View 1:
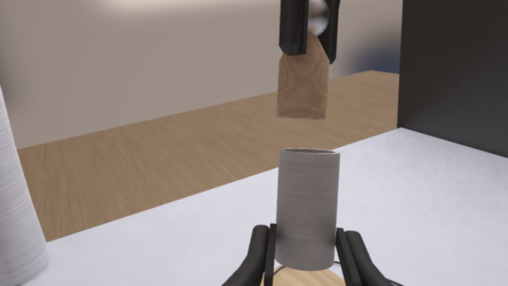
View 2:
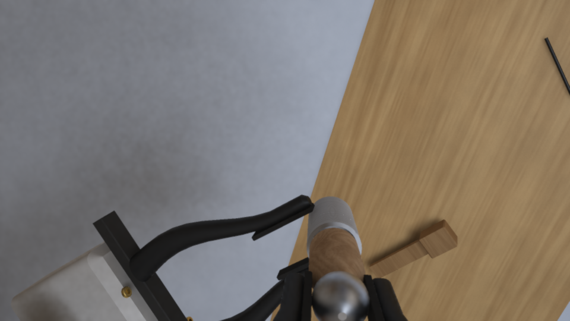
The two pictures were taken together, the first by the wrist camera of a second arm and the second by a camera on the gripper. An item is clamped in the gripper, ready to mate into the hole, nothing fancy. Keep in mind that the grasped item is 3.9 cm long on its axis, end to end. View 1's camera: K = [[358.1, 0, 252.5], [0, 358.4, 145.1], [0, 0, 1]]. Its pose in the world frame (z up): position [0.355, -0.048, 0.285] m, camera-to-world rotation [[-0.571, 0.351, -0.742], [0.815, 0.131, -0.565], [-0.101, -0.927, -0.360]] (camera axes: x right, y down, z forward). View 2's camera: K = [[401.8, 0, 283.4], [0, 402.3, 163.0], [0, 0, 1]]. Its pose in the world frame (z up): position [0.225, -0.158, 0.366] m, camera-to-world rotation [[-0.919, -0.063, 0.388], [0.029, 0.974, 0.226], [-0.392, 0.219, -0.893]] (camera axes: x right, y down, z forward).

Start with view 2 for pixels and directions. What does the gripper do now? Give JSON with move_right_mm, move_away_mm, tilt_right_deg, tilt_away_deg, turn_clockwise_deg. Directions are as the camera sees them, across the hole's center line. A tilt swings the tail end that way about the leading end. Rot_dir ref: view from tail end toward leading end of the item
{"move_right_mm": 0.2, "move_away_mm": 3.3, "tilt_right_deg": 0, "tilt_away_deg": 0, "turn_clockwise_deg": 0}

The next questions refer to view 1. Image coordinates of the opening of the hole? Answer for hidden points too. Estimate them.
(309, 150)

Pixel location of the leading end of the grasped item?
(301, 118)

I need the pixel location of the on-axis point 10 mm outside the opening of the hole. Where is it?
(311, 119)

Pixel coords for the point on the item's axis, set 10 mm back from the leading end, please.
(302, 87)

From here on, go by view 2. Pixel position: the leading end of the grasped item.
(333, 250)

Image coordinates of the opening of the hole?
(334, 248)

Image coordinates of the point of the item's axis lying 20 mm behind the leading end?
(337, 278)

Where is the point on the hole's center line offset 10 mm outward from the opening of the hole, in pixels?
(335, 259)

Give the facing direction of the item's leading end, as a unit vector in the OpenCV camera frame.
[0.07, -0.17, 0.98]

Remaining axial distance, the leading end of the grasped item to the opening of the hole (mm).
10 mm

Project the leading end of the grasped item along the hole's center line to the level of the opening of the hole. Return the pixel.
(332, 239)

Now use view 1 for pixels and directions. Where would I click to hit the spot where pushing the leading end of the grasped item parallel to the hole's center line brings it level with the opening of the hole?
(299, 150)

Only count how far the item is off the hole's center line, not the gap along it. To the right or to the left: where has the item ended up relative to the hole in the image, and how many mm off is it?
To the left, 3 mm

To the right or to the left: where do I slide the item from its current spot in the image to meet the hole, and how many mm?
To the right, 3 mm
